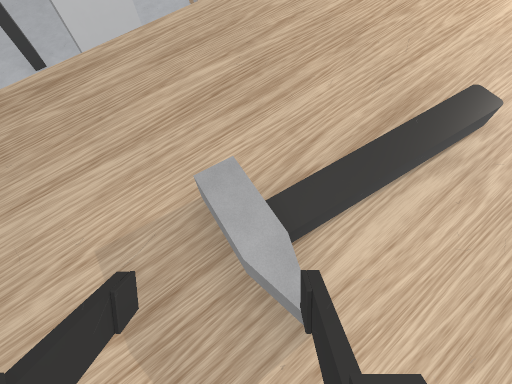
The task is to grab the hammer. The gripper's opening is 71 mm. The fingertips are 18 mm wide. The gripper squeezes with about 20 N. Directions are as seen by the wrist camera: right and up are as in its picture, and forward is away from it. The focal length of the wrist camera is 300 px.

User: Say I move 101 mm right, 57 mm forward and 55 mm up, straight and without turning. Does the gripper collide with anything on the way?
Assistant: Yes
